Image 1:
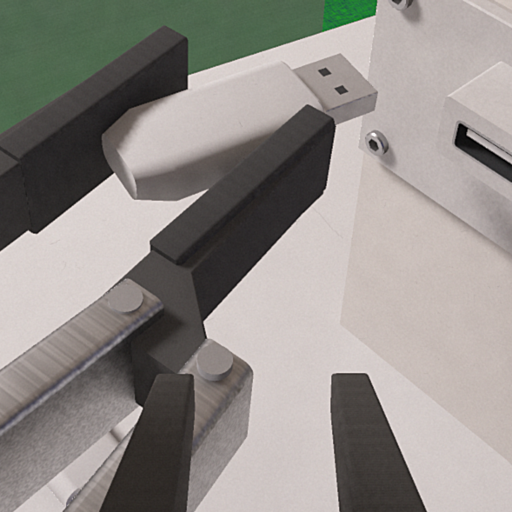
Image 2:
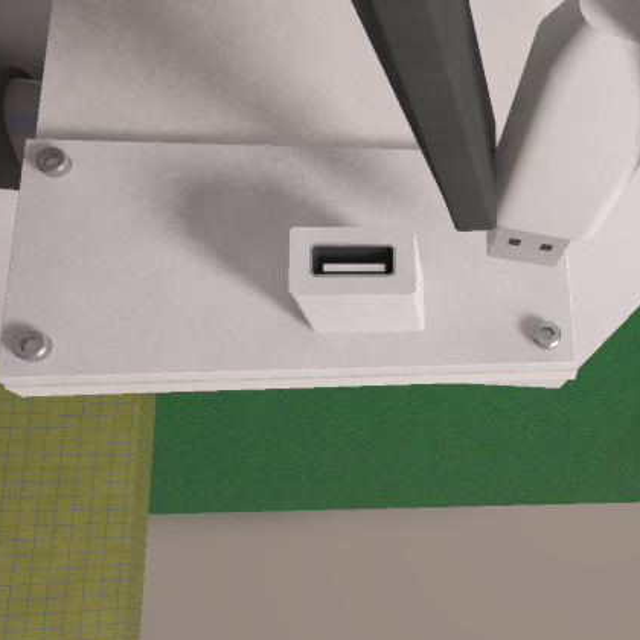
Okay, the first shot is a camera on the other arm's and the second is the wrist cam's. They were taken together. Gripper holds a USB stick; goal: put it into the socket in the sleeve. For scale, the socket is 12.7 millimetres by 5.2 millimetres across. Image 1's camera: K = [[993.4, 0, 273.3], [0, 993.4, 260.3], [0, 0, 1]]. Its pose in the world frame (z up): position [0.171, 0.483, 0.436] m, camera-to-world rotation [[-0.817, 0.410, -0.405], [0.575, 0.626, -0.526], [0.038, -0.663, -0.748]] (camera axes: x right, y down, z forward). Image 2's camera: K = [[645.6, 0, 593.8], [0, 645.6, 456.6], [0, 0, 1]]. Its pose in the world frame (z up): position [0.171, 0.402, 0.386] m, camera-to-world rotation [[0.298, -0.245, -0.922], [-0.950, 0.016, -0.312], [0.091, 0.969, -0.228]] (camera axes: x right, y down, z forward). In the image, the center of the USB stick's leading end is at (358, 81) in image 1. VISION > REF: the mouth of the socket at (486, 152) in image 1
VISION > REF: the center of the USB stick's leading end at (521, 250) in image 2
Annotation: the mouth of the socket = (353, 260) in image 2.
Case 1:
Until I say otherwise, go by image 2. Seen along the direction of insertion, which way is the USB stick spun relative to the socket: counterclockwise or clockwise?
It's spun clockwise.
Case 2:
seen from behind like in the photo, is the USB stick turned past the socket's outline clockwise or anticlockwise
clockwise
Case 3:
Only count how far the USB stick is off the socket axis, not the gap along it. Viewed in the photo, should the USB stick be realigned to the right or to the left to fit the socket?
Left
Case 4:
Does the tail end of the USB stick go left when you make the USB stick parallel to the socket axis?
Yes
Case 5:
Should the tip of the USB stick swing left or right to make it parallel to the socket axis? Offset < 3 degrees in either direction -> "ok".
Right
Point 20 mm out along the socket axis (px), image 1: (406, 210)
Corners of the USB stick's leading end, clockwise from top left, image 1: (340, 51), (379, 91), (375, 111), (337, 71)
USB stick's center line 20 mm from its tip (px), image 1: (261, 115)
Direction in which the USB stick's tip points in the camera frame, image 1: [0.85, -0.36, 0.38]
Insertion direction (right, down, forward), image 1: [0.72, -0.50, 0.48]
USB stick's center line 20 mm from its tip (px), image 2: (557, 176)
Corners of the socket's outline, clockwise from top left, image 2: (312, 246), (392, 246), (393, 274), (312, 274)
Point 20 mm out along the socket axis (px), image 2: (322, 181)
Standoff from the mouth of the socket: 1.4 mm
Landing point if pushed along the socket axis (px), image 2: (520, 255)
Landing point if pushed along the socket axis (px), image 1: (363, 78)
